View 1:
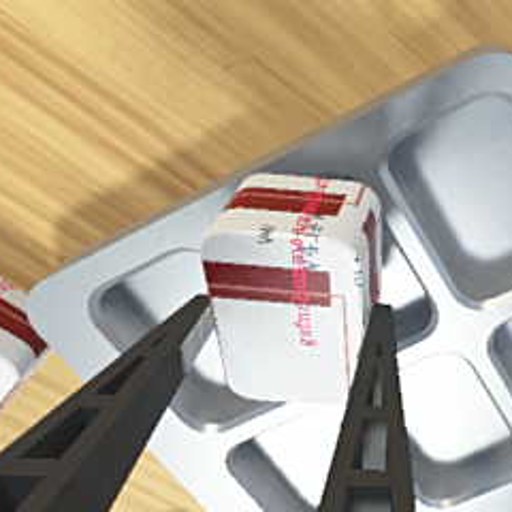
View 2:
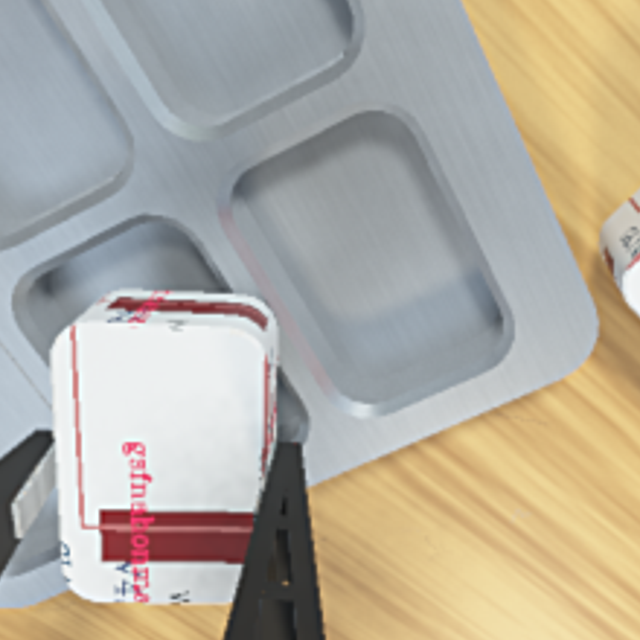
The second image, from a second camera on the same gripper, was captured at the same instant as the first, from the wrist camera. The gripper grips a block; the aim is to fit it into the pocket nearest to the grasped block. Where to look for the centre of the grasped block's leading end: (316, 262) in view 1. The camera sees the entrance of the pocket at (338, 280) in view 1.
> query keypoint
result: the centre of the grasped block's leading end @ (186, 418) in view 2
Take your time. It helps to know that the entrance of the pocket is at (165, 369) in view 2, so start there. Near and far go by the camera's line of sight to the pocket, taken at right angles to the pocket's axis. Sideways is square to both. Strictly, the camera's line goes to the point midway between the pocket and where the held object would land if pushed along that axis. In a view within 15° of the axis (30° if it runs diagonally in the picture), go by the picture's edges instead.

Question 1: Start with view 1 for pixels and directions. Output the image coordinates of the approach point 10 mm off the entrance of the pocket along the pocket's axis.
(332, 298)
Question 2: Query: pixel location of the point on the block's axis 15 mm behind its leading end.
(300, 299)
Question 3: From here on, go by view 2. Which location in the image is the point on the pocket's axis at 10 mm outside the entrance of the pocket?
(151, 393)
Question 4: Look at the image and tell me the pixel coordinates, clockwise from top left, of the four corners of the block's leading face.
(93, 290), (275, 299), (270, 534), (103, 531)
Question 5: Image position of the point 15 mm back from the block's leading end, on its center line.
(173, 448)
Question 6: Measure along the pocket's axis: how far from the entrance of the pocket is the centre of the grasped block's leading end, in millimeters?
5.1 mm
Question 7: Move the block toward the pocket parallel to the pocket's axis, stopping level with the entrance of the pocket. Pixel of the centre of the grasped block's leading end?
(192, 405)
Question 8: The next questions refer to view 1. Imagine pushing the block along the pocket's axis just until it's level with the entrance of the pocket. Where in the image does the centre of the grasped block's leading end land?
(319, 254)
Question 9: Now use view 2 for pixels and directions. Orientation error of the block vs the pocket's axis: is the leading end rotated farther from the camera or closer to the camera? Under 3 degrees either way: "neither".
Farther
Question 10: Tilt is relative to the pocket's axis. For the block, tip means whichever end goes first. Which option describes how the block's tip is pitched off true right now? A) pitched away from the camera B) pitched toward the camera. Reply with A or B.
A
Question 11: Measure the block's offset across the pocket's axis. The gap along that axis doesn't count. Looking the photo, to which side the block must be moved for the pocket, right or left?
Left
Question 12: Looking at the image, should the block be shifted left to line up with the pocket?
Yes
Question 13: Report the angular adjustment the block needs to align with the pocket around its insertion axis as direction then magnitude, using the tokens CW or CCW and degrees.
CCW 31
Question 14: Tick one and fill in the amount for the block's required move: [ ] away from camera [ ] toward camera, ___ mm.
Toward camera, 4.7 mm
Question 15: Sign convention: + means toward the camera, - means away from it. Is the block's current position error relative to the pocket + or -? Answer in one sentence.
The error is -.
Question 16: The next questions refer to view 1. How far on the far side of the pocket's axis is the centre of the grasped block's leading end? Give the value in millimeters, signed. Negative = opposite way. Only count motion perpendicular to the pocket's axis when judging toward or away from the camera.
-5.8
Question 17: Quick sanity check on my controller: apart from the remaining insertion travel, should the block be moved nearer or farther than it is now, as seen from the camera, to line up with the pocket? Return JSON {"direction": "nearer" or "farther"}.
{"direction": "farther"}
